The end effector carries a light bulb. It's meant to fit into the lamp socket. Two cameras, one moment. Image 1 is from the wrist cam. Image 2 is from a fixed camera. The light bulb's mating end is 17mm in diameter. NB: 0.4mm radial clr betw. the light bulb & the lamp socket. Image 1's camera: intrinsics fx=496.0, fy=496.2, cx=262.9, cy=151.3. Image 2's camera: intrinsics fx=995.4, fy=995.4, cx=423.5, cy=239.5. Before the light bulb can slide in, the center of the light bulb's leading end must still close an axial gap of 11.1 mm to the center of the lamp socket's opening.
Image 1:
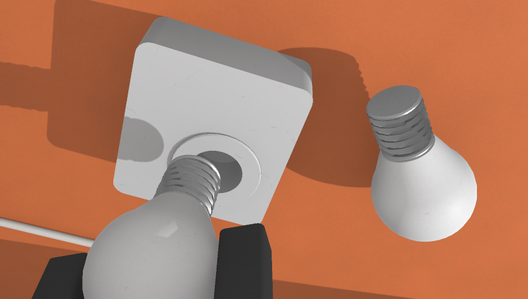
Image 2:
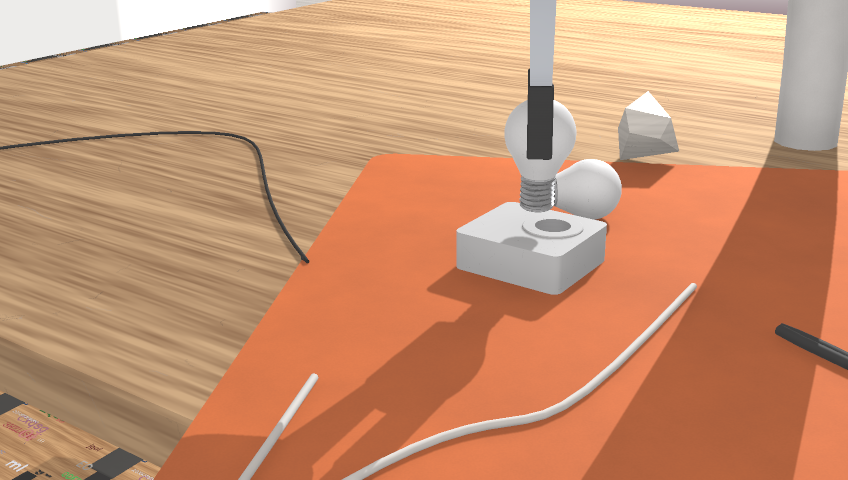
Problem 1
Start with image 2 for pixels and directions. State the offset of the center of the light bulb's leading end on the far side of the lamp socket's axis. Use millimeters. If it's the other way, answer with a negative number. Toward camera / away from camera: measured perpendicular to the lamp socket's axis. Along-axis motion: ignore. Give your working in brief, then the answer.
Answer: Image 2: leading end at (536, 205), lamp socket at (552, 225)
Image 1: leading end at (194, 175), lamp socket at (215, 172)
Let g be the gap along the axis, d the offset away from image 2's camera, and s the offset to the right in image 2
s ≈ -8.3 mm
In image 2 it looks 9.3 mm out along the axis: 0.93 g + 0.36 d = 9.3
In image 1 it looks -5.9 mm across the axis (right is positive): 0.91 d + 0.41 s = -5.9
Solving: g = 11.1 mm, d = -2.7 mm
So: -2.7
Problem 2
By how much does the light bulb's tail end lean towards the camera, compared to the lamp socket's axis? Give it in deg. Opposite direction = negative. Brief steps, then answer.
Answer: If it were straight, the light bulb would be seen about 70° from end-on
It's seen about 65° from end-on
Its tail end leans 70 - 65 = 5° nearer to the camera, so its leading end points further from the camera
So: 5
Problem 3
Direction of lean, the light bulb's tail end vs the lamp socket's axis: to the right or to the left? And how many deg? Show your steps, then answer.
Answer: Leading end at (536, 205)
20 mm back along its center line: (538, 167)
If it were straight, that would be at (537, 166)
The difference has a component of 0.6 px to the right
At about 2.11 px/mm, that's 0.6 / 2.11 = 0.3 mm
Its tail end leans asin(0.3 / 20) = 1° that way, so its leading end points to the left
So: Right, 1°
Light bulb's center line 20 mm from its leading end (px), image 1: (176, 223)
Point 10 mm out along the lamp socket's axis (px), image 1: (210, 192)
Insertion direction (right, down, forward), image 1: [0.06, -0.59, 0.81]
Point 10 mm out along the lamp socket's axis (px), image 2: (553, 206)
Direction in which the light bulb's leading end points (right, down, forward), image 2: [0.00, 0.89, 0.45]
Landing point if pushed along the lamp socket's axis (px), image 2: (535, 226)
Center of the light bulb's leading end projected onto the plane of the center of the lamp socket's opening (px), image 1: (200, 153)
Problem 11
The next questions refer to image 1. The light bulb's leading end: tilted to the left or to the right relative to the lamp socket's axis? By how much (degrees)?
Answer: Right, 4°
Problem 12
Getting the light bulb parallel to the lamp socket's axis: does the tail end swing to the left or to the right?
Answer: Right
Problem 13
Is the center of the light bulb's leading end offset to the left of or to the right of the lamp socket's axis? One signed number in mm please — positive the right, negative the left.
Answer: -6.1
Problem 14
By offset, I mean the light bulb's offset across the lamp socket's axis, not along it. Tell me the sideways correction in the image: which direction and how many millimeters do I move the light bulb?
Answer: Right, 6.1 mm
